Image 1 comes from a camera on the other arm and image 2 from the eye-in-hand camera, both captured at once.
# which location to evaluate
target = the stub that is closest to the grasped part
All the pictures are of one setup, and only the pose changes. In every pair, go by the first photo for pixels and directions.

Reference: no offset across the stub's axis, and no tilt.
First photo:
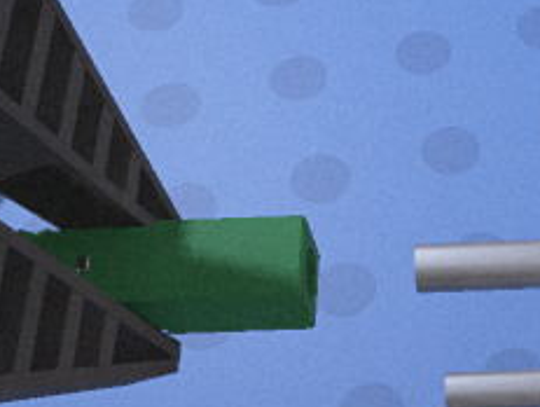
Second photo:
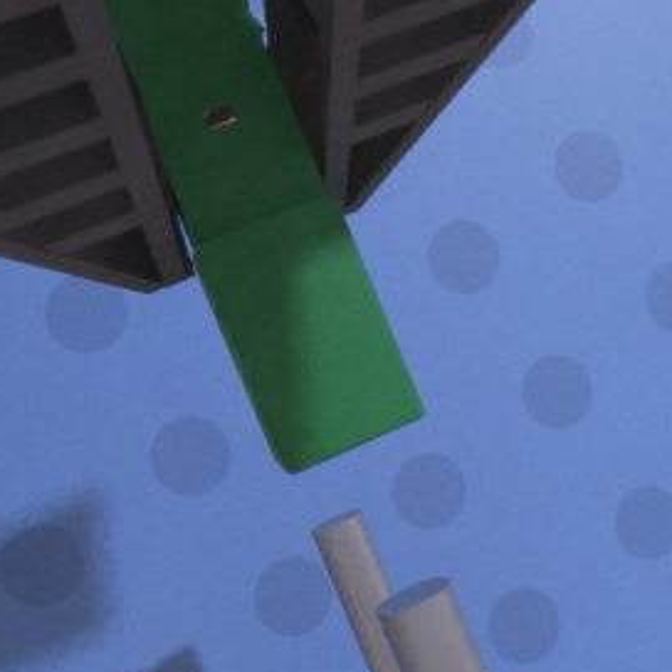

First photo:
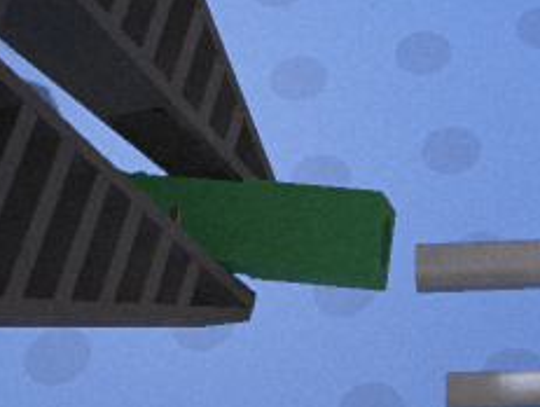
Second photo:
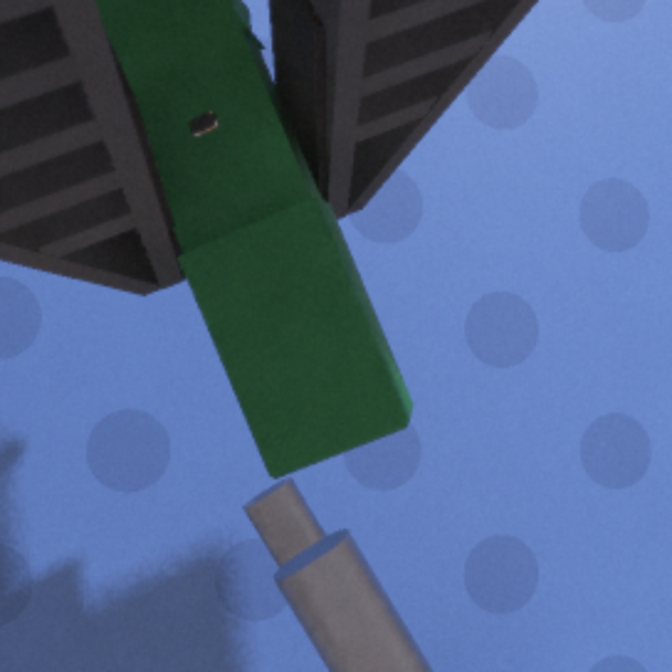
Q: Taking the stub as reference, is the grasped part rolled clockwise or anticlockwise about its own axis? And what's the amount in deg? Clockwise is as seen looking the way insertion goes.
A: clockwise, 18°
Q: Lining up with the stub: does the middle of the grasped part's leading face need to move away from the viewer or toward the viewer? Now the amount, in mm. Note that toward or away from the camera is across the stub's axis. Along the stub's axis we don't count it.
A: toward, 6.3 mm
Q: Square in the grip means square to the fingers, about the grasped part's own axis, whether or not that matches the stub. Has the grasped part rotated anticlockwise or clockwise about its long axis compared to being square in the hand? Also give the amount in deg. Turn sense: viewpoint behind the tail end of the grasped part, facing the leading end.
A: clockwise, 18°
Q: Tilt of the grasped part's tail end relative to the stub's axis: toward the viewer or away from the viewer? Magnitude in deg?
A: away, 4°
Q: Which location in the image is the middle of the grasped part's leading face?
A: (385, 242)
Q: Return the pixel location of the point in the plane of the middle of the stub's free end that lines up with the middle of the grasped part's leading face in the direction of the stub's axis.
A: (422, 241)

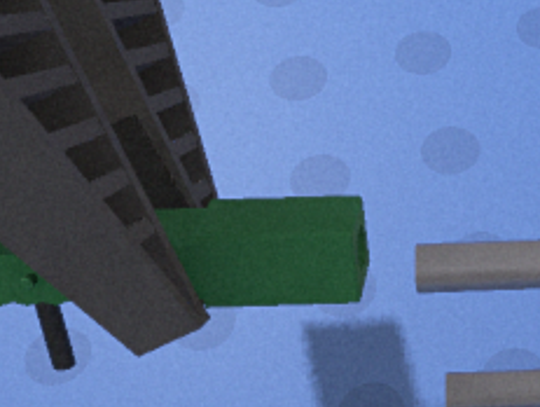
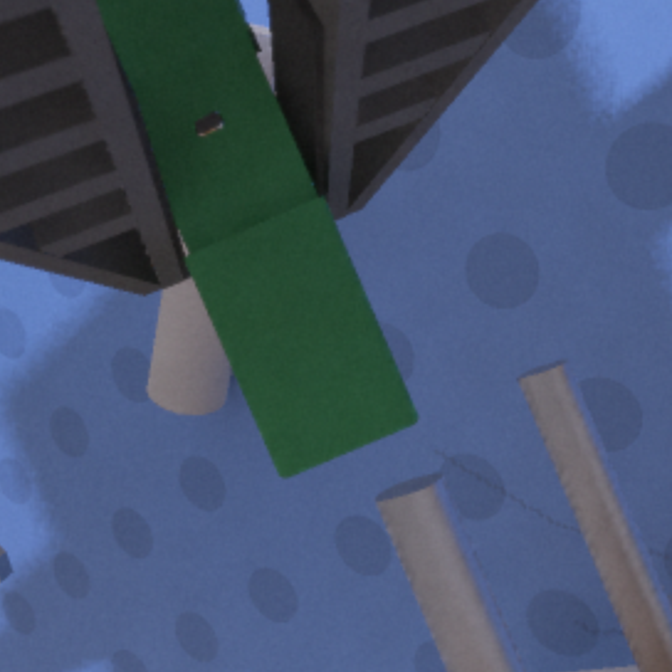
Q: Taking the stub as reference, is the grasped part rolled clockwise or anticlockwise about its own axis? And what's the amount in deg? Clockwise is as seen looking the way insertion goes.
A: anticlockwise, 31°
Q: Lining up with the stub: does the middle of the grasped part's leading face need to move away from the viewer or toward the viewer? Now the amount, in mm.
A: away, 3.6 mm
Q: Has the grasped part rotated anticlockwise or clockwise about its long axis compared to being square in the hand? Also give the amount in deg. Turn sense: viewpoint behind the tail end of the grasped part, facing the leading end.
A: clockwise, 12°
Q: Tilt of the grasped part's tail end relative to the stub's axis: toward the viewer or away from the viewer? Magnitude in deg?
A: toward, 1°
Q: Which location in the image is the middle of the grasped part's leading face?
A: (361, 248)
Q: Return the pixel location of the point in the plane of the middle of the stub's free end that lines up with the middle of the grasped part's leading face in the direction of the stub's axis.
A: (411, 246)
